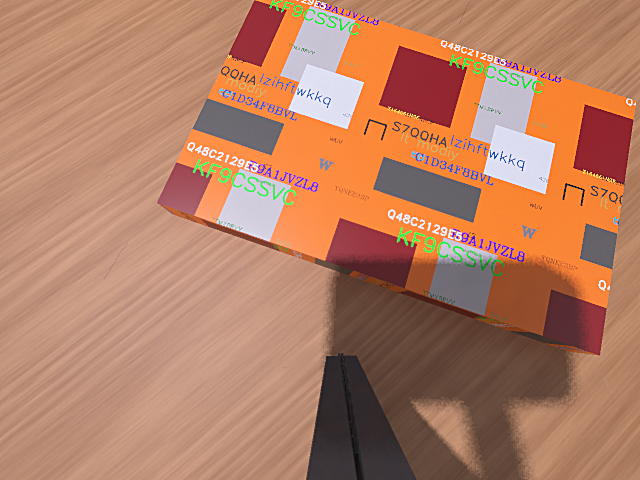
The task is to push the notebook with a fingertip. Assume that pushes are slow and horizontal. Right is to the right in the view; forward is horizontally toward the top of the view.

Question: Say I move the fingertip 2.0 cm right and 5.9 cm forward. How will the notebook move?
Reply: It slides along with almost no turn.
